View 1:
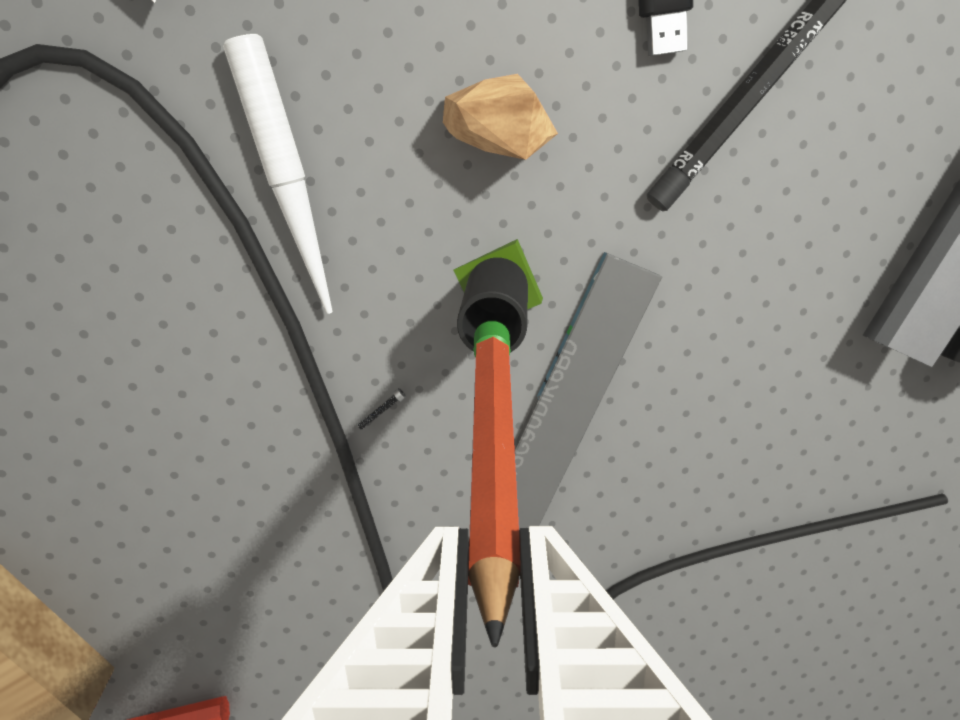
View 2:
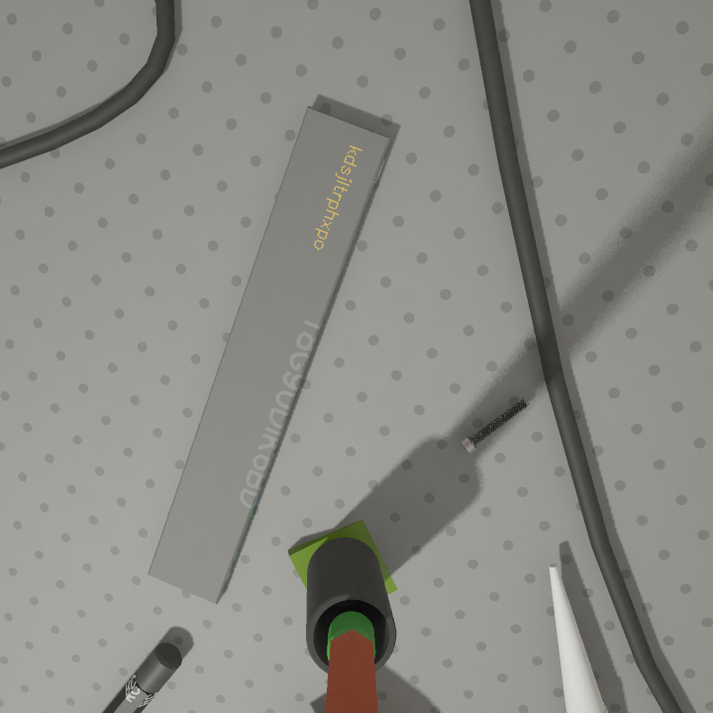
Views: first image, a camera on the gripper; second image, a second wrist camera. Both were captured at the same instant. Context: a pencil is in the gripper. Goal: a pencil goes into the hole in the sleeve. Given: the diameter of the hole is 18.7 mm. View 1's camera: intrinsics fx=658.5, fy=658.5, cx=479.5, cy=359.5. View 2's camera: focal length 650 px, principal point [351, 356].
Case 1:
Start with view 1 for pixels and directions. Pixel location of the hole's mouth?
[491, 325]
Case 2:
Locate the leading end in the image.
[491, 335]
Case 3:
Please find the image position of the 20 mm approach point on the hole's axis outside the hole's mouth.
[488, 351]
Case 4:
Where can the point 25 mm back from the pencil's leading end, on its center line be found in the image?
[492, 376]
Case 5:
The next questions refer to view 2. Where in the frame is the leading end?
[351, 632]
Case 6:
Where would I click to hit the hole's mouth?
[351, 636]
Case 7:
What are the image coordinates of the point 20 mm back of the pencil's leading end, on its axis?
[351, 672]
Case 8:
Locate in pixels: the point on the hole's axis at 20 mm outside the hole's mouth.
[357, 684]
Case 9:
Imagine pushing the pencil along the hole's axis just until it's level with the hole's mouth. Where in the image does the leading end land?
[350, 627]
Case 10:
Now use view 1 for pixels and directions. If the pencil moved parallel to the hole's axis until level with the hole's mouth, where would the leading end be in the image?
[492, 332]
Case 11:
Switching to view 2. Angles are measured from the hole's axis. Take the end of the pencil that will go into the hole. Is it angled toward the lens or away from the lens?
Away from the lens
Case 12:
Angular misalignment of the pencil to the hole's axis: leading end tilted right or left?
right
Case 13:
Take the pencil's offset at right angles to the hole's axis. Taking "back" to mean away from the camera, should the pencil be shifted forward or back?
back
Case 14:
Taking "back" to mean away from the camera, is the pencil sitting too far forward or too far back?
too far forward
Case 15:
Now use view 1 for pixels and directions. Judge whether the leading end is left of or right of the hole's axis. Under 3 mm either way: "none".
none
